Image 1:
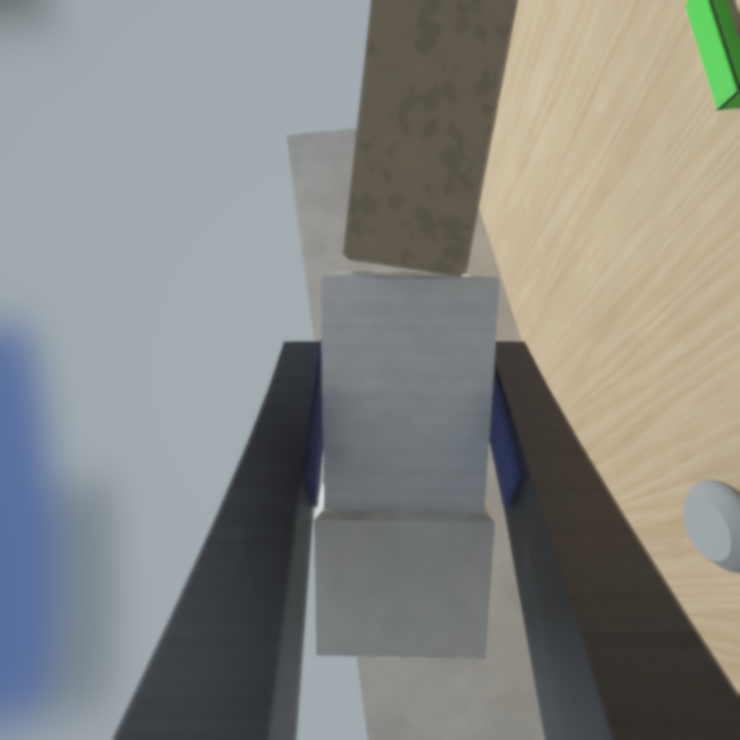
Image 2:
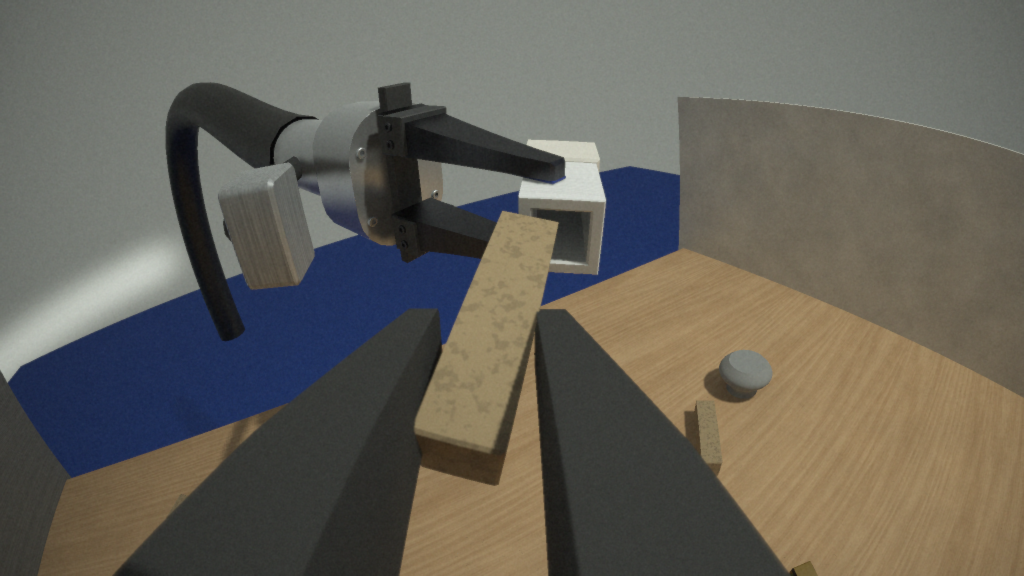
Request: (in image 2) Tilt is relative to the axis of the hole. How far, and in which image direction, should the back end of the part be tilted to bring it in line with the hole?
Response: 5.6° to the right
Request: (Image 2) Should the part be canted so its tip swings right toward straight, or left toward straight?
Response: Left
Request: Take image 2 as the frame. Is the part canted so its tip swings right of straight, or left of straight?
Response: Right
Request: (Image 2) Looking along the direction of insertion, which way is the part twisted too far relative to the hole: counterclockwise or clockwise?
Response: clockwise
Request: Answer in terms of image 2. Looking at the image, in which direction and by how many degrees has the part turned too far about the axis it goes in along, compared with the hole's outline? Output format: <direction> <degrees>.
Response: clockwise 7.6
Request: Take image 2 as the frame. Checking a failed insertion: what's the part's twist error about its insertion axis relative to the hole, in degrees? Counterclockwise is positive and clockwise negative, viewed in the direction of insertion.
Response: -7.6°
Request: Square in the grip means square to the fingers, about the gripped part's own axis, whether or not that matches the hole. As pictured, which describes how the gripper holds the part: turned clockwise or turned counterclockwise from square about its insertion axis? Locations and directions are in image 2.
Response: It's held turned clockwise from square.
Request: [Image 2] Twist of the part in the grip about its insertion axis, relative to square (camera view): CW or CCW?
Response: CW
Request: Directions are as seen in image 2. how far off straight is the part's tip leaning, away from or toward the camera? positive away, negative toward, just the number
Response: -7.2°
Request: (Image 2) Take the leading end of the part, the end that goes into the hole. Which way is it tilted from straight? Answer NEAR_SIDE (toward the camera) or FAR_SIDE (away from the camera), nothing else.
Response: NEAR_SIDE
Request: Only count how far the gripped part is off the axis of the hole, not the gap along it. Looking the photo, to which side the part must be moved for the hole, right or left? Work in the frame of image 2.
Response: Right
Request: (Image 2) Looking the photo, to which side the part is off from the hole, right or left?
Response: Left
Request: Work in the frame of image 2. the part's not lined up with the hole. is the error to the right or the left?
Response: to the left
